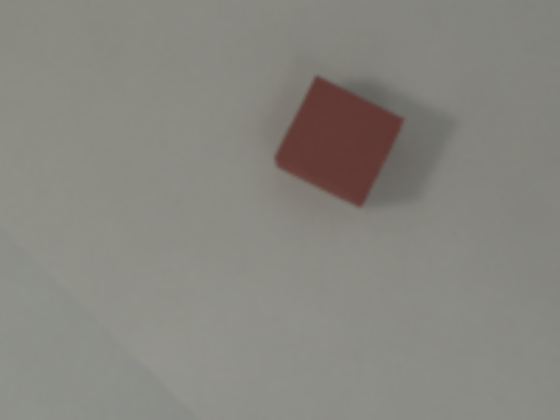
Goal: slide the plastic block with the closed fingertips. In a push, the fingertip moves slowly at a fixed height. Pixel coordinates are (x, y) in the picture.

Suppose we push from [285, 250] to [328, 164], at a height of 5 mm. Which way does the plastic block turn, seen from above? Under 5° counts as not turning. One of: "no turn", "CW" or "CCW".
no turn
